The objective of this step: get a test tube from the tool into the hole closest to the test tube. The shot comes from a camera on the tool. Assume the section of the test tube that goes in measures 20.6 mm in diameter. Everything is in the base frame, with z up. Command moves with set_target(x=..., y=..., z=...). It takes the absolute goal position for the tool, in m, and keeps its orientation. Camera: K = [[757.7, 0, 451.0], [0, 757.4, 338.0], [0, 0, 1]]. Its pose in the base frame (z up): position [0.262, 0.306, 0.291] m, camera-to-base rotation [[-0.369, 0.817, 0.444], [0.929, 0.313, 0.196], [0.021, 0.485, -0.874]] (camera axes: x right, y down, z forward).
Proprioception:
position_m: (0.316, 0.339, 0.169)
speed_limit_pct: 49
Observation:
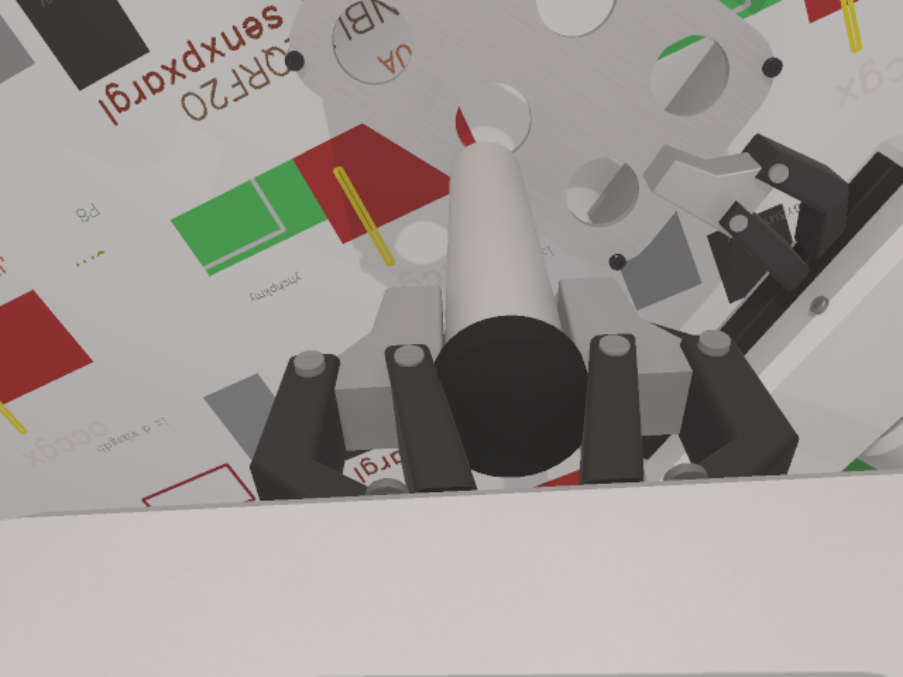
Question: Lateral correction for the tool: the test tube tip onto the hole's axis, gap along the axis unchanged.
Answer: set_target(x=0.306, y=0.339, z=0.169)
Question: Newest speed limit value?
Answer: 49%
